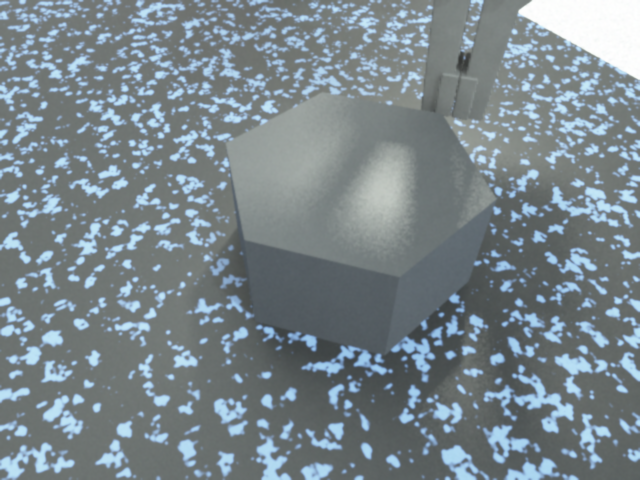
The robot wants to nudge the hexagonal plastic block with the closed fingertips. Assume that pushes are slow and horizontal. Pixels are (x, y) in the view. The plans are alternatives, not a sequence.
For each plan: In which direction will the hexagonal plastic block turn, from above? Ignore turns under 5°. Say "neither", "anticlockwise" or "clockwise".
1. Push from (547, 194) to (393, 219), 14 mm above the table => neither
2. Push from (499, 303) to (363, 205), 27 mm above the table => neither
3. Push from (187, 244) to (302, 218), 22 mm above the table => neither
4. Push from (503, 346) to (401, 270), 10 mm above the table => neither
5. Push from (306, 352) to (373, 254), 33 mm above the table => anticlockwise
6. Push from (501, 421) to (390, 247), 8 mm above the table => anticlockwise
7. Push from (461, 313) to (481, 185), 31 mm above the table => anticlockwise
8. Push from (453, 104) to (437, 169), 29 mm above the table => clockwise
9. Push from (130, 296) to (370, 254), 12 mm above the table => anticlockwise
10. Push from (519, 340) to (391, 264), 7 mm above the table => neither
